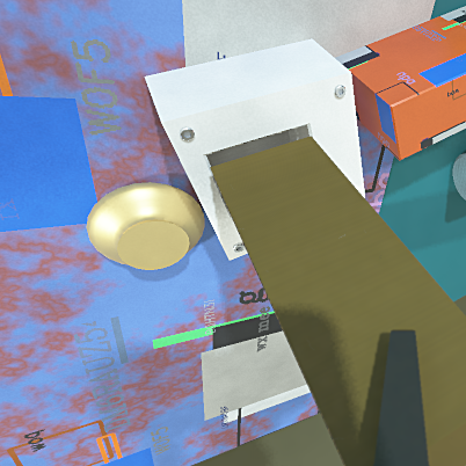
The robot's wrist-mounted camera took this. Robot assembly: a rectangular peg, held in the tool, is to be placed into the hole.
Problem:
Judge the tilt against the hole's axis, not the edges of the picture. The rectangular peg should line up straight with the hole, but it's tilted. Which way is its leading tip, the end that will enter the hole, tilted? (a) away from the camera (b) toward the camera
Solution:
a
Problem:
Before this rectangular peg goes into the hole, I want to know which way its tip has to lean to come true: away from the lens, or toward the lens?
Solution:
Toward the lens
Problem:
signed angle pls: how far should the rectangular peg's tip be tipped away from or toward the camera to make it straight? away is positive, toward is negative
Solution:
-2°
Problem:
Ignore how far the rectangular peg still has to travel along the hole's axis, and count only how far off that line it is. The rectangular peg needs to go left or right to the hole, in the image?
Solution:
Right
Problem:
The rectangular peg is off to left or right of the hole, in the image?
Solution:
Left
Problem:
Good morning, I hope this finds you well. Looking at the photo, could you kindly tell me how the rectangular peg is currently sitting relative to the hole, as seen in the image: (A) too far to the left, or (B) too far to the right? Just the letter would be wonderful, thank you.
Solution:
A
